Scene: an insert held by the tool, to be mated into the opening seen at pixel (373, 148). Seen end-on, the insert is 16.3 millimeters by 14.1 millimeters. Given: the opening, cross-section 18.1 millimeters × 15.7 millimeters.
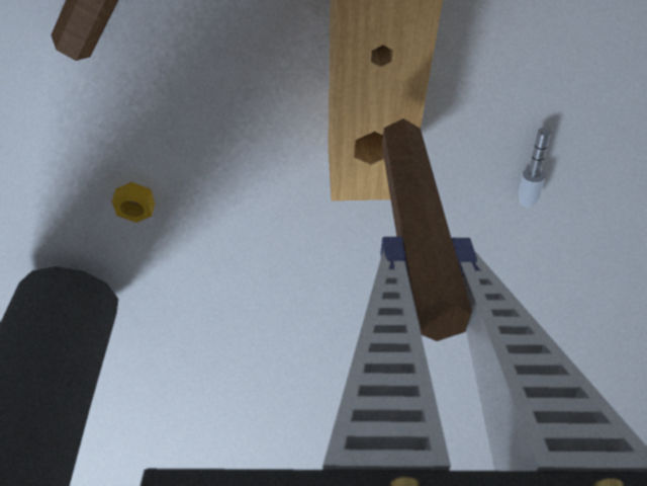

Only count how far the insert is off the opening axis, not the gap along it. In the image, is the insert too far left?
No

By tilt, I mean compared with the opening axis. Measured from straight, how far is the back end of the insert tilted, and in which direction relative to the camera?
9°, toward the camera

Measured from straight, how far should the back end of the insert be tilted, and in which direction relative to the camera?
9°, away from the camera

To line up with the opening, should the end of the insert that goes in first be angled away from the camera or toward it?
toward

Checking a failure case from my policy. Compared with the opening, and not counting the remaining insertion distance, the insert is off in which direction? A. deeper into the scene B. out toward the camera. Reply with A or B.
B
